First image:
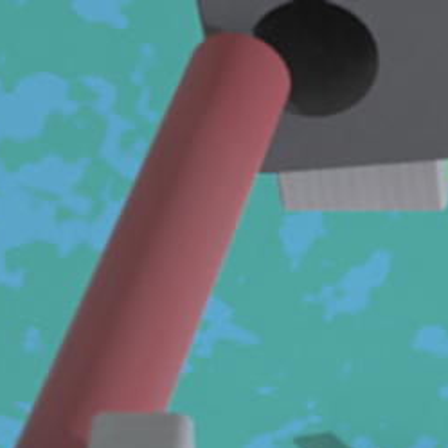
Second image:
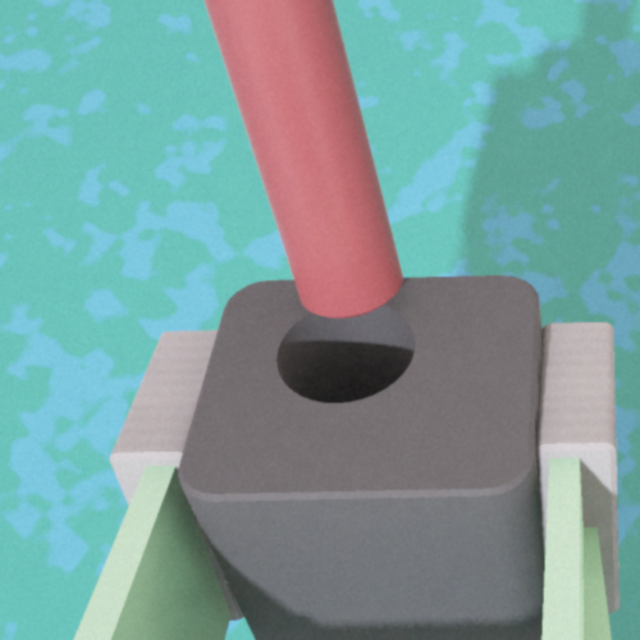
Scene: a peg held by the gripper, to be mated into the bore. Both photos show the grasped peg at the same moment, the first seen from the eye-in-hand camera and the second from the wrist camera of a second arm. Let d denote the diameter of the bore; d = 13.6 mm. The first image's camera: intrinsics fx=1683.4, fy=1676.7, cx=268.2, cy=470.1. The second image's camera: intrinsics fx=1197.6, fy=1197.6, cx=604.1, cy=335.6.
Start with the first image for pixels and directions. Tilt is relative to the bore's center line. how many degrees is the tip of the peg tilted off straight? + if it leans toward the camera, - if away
+8°
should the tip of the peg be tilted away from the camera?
yes
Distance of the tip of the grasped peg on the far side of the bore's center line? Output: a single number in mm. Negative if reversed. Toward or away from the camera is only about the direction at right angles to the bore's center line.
2.3
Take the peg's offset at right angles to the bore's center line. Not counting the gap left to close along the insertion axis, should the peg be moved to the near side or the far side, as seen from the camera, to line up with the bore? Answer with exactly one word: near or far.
near
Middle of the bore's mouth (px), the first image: (311, 59)
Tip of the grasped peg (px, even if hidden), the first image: (240, 72)
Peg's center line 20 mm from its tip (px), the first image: (186, 202)
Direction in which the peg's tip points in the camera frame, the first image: [0.25, -0.76, 0.60]
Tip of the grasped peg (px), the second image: (353, 291)
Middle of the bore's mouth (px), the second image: (346, 350)
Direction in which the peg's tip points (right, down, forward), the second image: [0.11, 0.79, 0.61]
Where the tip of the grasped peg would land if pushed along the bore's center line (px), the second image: (355, 298)
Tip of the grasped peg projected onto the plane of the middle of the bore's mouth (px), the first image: (241, 66)
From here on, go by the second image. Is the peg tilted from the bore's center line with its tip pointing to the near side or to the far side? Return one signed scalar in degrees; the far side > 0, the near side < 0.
-11
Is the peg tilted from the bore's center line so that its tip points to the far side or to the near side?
Near side
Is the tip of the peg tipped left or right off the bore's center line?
Right
